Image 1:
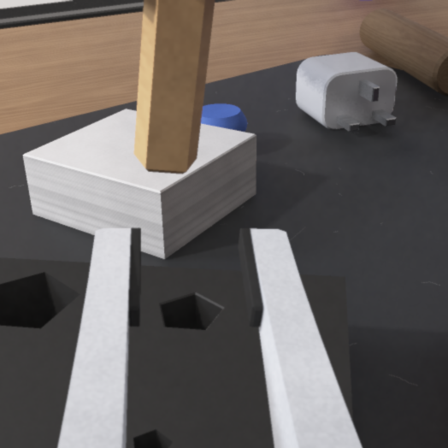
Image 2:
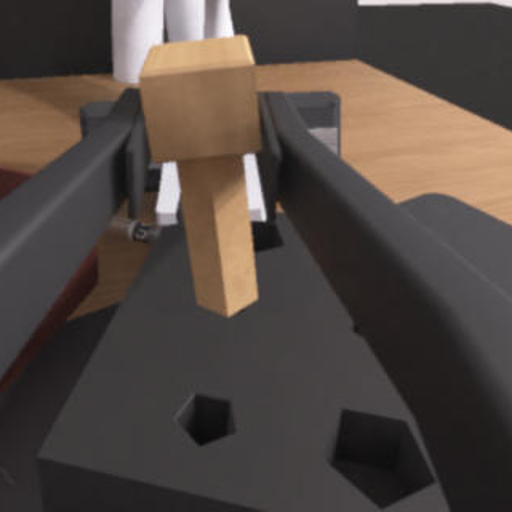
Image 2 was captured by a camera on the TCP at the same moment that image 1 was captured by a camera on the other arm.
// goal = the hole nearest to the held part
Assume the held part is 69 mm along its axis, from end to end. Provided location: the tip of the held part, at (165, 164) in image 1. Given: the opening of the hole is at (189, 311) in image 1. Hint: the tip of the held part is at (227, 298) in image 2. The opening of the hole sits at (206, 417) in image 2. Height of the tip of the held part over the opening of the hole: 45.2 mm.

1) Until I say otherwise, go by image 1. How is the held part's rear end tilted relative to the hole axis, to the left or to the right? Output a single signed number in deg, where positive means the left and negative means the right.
-8

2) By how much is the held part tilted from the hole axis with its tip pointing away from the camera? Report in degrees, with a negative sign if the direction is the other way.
-1

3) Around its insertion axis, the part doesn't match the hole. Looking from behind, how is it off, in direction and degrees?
Counter-clockwise by 12°

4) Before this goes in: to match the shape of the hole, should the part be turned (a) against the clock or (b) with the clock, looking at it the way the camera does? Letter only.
b

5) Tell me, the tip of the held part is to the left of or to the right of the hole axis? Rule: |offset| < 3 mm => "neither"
Left

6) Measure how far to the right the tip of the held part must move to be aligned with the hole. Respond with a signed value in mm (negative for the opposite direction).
4.4
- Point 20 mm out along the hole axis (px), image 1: (186, 250)
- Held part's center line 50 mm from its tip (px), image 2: (206, 129)
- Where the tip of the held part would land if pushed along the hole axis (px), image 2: (221, 419)
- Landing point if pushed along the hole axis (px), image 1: (174, 311)
